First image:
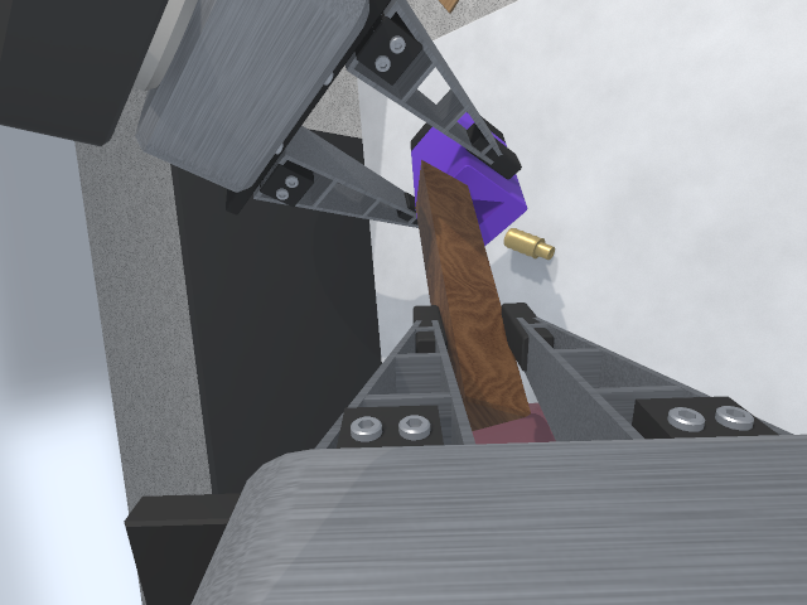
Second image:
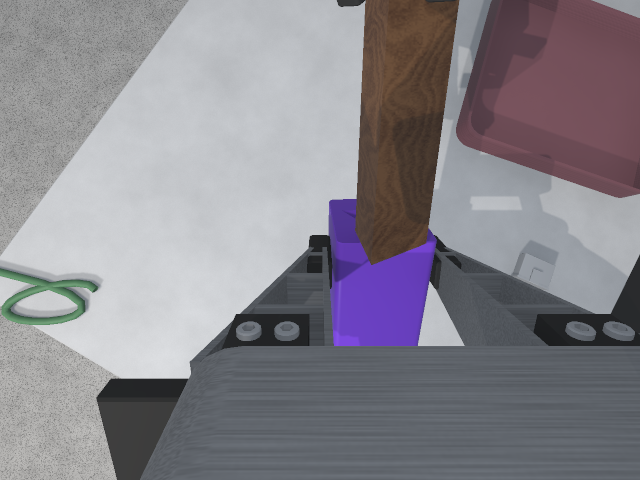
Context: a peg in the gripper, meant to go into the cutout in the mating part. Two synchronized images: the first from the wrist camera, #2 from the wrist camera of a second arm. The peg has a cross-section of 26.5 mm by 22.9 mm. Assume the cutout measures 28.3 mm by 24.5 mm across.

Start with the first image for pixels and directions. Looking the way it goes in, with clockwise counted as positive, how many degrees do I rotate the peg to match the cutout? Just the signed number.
-26.7
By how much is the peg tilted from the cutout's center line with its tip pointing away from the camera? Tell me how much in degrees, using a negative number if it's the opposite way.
-2.4
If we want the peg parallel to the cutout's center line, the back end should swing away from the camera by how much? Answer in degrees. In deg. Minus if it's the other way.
-2.4
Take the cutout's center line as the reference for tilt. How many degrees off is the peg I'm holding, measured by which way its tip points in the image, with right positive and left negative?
-2.4°
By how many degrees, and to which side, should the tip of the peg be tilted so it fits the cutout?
2.4° to the right
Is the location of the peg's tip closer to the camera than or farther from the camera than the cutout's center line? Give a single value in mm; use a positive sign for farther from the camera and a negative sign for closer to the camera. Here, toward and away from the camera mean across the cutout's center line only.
-21.8
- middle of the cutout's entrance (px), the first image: (471, 213)
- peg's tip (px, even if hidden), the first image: (434, 183)
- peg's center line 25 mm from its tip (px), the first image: (442, 220)
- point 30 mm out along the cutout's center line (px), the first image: (480, 255)
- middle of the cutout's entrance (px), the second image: (377, 218)
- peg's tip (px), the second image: (383, 247)
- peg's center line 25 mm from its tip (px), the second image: (389, 178)
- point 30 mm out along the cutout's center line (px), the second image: (384, 145)
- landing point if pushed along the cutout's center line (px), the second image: (383, 249)
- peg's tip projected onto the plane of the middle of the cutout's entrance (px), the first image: (434, 182)
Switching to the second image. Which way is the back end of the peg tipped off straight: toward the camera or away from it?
The back end is tipped away from the camera.
